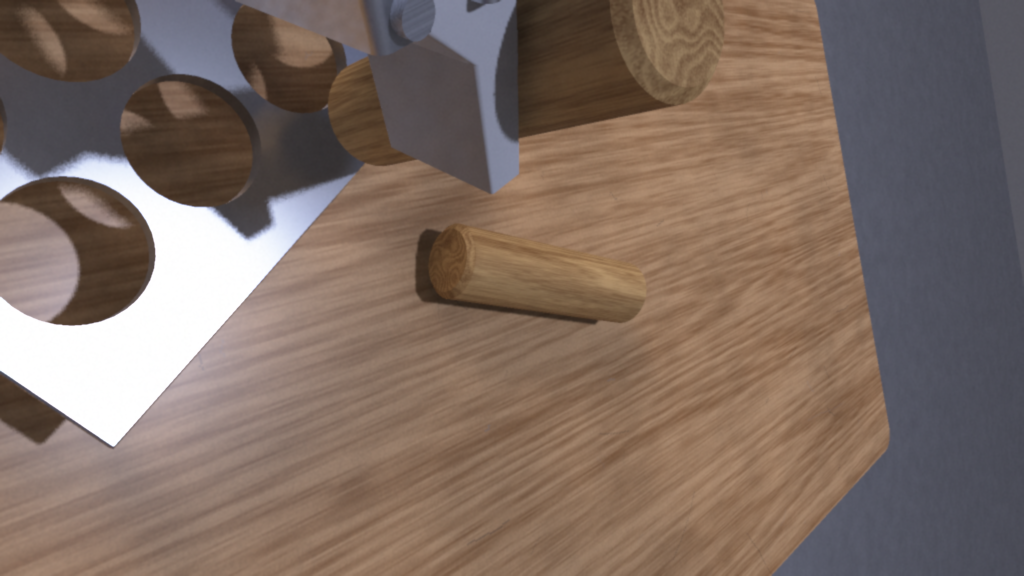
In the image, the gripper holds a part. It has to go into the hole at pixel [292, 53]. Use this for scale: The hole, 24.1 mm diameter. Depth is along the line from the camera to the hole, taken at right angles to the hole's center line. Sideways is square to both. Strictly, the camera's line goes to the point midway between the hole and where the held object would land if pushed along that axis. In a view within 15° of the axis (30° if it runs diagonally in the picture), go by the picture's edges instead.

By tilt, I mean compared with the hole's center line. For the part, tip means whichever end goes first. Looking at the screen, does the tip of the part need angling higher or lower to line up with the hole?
Lower
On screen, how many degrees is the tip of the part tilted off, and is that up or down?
3°, up
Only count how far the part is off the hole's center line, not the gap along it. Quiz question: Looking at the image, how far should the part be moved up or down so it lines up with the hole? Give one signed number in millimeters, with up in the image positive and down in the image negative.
+17.6 mm
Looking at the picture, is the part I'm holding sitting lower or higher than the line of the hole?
lower
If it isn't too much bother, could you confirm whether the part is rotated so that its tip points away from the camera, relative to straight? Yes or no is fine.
Yes
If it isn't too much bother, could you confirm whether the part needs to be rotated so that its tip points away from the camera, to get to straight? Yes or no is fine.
No
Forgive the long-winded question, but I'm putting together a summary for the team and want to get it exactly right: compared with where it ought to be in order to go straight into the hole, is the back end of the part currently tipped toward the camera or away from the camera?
Toward
